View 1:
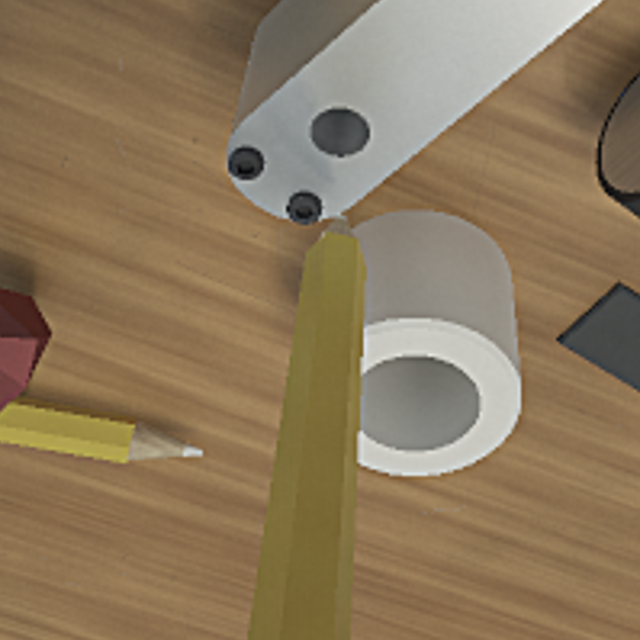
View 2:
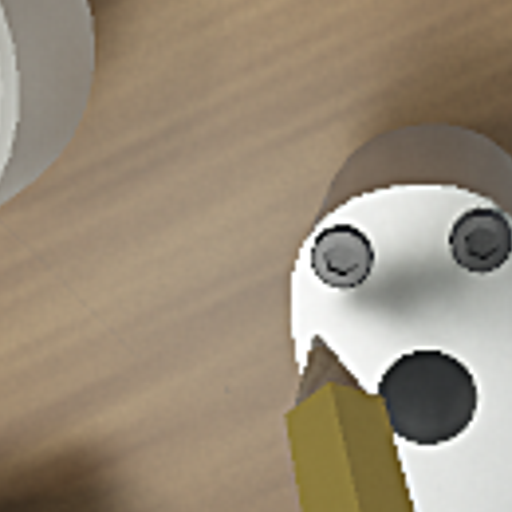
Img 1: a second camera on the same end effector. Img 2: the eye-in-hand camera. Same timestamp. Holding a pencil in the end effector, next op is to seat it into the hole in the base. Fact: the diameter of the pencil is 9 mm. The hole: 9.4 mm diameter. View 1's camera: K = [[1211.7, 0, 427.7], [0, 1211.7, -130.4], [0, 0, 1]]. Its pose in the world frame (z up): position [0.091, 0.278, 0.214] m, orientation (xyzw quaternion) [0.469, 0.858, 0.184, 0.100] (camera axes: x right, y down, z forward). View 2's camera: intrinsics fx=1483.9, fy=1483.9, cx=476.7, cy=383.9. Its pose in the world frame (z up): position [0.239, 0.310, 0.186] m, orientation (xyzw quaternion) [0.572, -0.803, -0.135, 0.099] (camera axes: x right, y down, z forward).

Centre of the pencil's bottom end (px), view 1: (340, 215)
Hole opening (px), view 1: (340, 132)
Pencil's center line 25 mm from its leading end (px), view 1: (333, 292)
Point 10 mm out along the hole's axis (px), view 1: (335, 173)
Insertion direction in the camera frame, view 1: [0.00, -0.41, 0.91]
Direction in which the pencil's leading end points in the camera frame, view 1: [-0.03, -0.14, 0.99]
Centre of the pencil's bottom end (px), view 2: (316, 338)
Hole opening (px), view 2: (427, 398)
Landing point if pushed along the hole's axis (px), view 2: (322, 321)
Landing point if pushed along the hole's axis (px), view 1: (342, 193)
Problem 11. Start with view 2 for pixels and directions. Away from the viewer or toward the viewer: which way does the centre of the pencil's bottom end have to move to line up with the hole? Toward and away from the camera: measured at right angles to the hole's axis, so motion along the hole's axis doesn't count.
Away
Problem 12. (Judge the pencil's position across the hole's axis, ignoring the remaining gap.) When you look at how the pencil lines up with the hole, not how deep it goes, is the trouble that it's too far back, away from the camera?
No
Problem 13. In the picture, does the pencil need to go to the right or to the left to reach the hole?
It needs to go to the right.
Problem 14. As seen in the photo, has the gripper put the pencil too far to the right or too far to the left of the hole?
It has put it too far to the left.
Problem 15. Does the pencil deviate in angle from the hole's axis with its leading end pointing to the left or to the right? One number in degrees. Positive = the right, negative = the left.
-13.5
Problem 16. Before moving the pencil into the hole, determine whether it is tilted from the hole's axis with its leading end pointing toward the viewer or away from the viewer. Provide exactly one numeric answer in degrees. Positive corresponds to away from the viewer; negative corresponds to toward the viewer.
-9.0
